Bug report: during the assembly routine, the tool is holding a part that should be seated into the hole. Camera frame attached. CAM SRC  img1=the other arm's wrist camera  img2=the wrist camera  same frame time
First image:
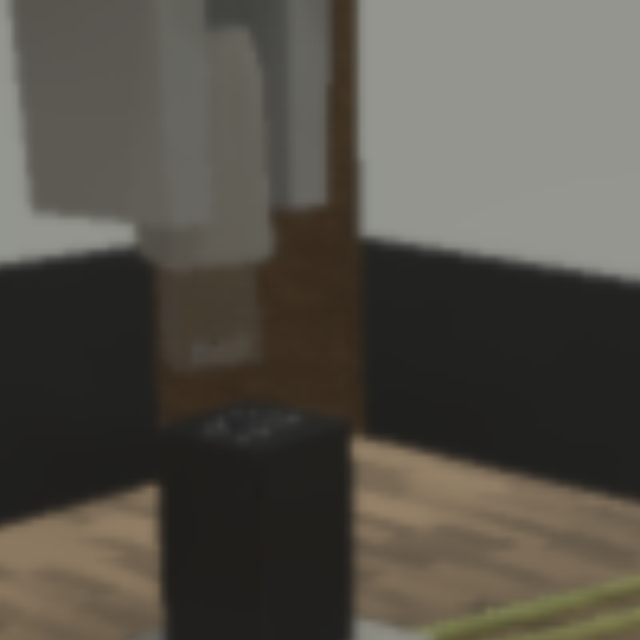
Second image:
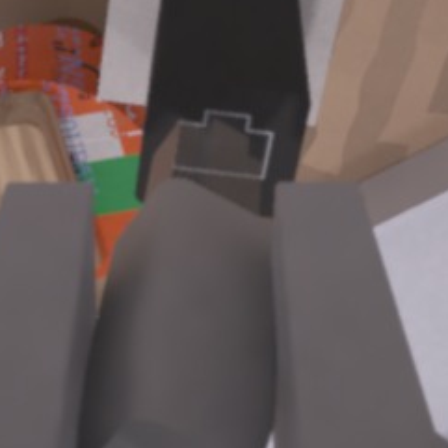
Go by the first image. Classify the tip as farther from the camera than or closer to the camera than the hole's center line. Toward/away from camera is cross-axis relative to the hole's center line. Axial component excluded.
Farther

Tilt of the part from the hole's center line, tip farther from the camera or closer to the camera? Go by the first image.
Farther

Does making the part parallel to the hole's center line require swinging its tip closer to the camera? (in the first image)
Yes

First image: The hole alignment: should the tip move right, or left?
Right

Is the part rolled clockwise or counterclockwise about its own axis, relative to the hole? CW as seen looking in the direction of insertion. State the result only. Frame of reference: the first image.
Clockwise
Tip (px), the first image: (212, 362)
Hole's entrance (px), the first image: (253, 424)
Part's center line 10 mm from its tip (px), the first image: (207, 292)
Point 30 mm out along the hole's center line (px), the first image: (246, 210)
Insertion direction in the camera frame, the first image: [-0.04, 0.94, 0.33]
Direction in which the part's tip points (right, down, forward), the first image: [-0.02, 0.92, 0.38]
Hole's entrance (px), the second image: (221, 150)
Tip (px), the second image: (208, 157)
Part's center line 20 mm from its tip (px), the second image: (192, 273)
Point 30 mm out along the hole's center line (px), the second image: (218, 320)
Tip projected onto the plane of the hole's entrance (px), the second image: (209, 116)
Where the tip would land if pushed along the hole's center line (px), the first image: (215, 422)
